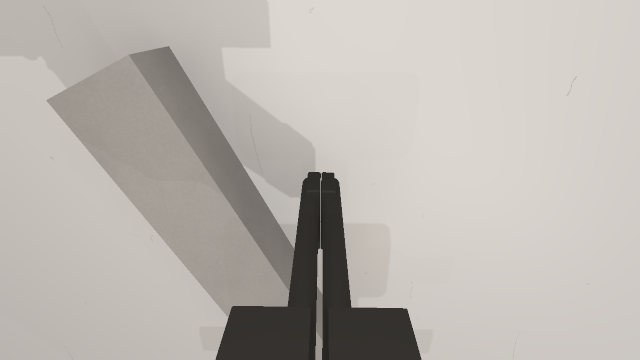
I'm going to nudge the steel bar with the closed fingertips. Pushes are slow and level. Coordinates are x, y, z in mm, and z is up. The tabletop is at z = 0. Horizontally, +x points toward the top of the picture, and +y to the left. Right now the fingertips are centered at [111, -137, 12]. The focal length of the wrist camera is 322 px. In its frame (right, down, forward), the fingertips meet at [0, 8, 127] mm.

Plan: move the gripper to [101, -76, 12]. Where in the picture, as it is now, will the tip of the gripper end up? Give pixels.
[171, 221]

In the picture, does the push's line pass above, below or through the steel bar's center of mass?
Above it

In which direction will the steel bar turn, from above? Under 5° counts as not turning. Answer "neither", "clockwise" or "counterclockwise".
counterclockwise

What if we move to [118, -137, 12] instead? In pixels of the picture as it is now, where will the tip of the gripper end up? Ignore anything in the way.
[320, 184]

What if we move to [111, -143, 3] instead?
[335, 189]

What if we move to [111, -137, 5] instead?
[320, 191]
